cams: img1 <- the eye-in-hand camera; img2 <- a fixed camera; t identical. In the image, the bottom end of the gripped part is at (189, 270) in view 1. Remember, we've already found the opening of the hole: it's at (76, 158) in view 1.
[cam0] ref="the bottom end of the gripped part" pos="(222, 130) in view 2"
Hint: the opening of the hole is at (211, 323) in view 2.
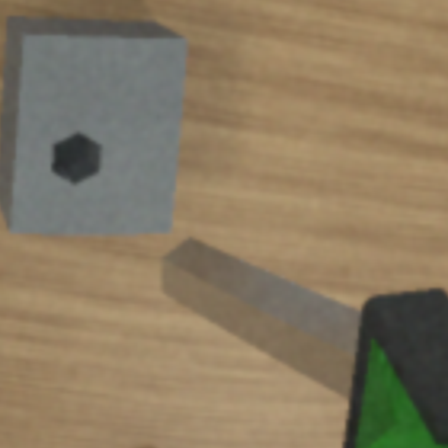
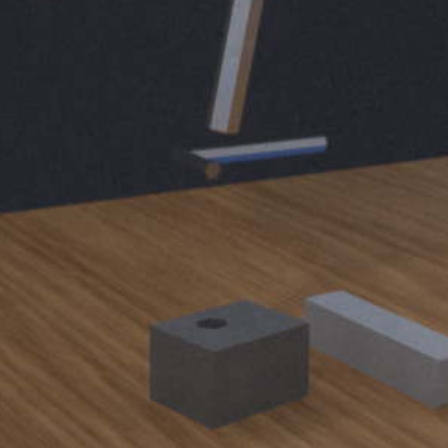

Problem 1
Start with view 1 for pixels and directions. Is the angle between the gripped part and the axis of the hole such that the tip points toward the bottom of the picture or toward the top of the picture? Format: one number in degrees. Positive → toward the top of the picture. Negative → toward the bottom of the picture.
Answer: -7
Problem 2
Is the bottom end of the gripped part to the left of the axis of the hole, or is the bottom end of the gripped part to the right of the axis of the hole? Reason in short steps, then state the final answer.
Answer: Tip at (189, 270), hole at (76, 158)
Gap along the axis ≈ 54.0 mm
Pushed straight in, it lands at (98, 158)
Its miss has a component of 21.7 px to the right
Scale that way ≈ 6.09 px/mm
Offset = 21.7 / 6.09 = 3.6 mm
So: right
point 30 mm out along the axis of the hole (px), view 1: (116, 213)
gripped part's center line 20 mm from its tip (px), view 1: (266, 309)
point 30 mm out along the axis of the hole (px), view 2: (212, 216)
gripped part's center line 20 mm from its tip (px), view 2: (236, 55)
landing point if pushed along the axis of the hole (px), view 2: (220, 326)
